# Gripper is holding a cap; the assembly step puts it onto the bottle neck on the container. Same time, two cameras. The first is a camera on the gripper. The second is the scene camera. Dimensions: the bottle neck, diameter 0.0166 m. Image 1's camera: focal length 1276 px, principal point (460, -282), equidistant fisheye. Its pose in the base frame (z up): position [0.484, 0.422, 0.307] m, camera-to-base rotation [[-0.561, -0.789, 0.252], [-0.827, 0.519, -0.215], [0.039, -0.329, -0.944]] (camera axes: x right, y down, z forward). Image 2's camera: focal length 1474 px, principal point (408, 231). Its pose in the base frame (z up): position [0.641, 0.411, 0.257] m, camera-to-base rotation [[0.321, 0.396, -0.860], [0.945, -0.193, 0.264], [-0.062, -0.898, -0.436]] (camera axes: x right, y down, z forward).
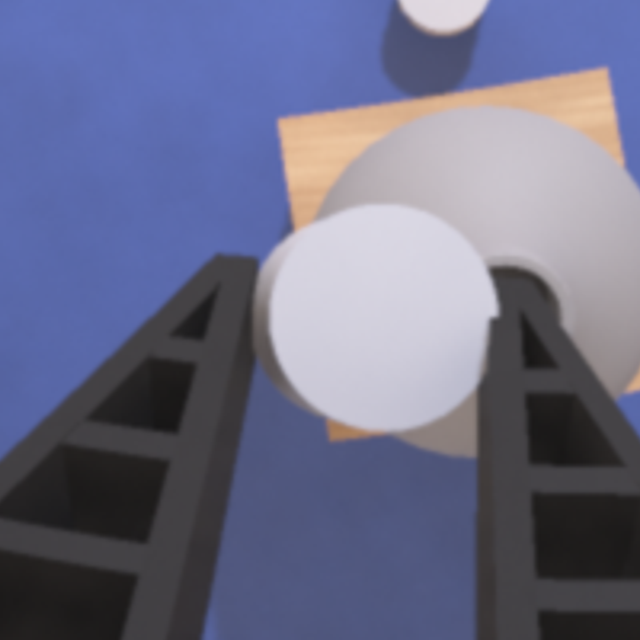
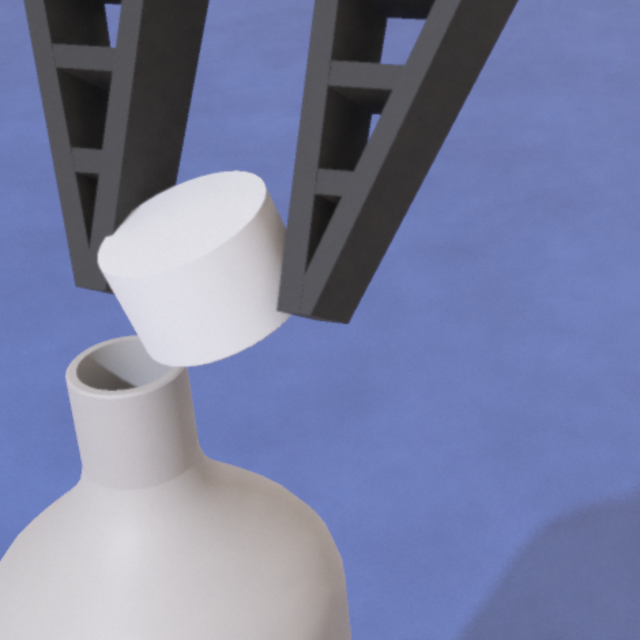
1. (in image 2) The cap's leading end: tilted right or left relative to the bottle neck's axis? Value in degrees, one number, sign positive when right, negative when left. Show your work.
Leading end at (227, 311)
10 mm back along its center line: (195, 249)
If it were straight, that would be at (218, 242)
The difference has a component of 23.7 px left
At about 7.88 px/mm, that's 23.7 / 7.88 = 3.0 mm
Its back end leans asin(3.0 / 10) = 17° that way, so its leading end points right
Answer: 17
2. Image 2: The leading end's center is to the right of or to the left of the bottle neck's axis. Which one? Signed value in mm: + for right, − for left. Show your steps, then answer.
Leading end at (227, 311), bottle neck at (125, 364)
Gap along the axis ≈ 10.8 mm
Pushed straight on, it lands at (236, 381)
Its miss has a component of 107.3 px right
Scale that way ≈ 7.44 px/mm
Offset = 107.3 / 7.44 = 14.4 mm
Answer: 14.4
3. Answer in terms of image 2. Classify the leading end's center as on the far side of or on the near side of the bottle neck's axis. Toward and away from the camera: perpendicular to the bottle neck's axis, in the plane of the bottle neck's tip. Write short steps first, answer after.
Leading end at (227, 311), bottle neck at (125, 364)
Gap along the axis ≈ 10.8 mm
Pushed straight on, it lands at (236, 381)
Its miss has a component of 34.8 px to the near side
Scale that way ≈ 3.71 px/mm
Offset = 34.8 / 3.71 = 9.4 mm
Answer: Near side
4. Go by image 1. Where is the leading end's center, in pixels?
(353, 319)
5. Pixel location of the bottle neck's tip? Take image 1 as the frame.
(504, 320)
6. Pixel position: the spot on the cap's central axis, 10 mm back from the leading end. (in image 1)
(375, 318)
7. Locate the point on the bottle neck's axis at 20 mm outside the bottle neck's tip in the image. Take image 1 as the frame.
(519, 346)
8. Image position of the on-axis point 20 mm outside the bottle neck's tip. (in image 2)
(103, 234)
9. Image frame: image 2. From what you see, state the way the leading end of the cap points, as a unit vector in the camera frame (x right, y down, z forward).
[0.35, 0.81, 0.47]
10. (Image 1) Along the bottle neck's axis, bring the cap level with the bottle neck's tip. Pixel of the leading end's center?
(357, 306)
